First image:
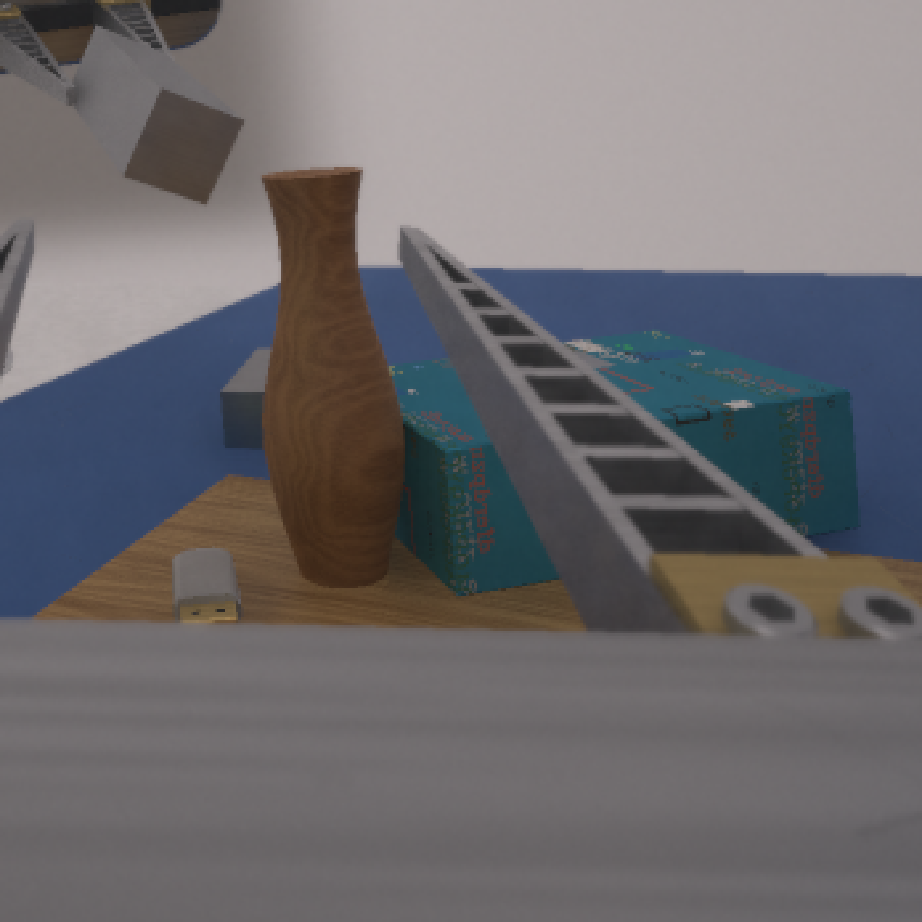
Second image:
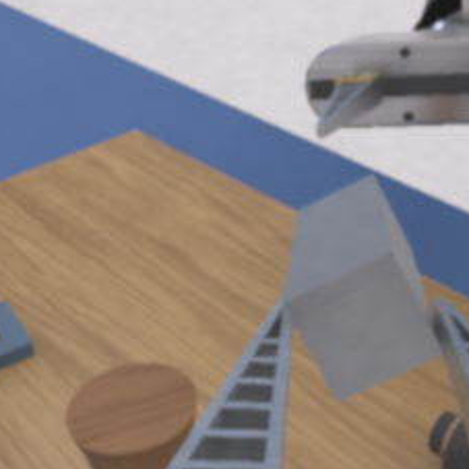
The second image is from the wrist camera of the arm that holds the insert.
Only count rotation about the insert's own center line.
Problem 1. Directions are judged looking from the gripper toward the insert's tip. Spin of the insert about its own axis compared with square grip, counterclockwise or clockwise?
counterclockwise

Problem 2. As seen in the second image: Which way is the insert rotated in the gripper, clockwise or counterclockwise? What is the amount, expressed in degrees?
28° counterclockwise

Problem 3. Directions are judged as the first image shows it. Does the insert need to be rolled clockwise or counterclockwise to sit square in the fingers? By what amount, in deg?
28° counterclockwise

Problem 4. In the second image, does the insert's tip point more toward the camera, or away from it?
away
